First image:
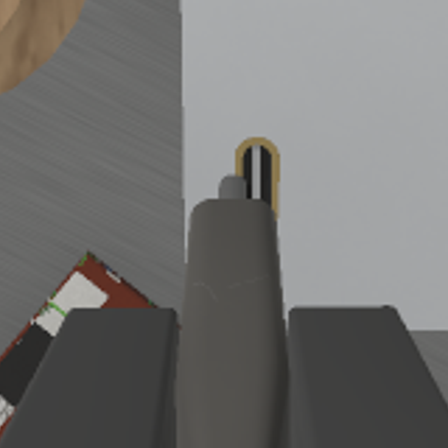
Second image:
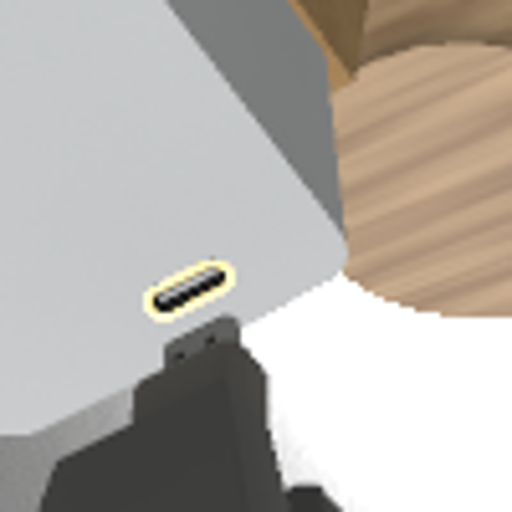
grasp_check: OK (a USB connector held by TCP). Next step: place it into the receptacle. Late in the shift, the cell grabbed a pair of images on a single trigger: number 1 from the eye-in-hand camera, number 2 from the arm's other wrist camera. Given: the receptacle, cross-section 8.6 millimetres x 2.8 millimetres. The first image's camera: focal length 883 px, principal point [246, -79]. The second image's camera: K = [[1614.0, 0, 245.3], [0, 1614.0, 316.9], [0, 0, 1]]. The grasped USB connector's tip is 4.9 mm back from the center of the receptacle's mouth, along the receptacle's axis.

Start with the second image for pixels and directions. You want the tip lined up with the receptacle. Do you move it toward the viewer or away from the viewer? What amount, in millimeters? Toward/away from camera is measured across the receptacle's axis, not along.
toward, 1.8 mm
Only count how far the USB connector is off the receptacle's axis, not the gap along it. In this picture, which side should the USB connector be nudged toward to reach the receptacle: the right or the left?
It should be nudged toward the left.
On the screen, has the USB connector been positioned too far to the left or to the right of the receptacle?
It has been positioned too far to the right.
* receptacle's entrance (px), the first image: [256, 184]
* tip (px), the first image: [232, 213]
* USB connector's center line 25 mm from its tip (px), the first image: [232, 432]
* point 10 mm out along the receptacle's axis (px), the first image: [258, 246]
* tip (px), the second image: [201, 335]
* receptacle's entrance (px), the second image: [188, 289]
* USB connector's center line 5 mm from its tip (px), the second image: [200, 368]
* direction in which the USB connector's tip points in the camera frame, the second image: [-0.01, -0.62, 0.78]
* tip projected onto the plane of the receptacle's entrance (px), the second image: [201, 304]
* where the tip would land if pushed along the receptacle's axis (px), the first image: [233, 185]
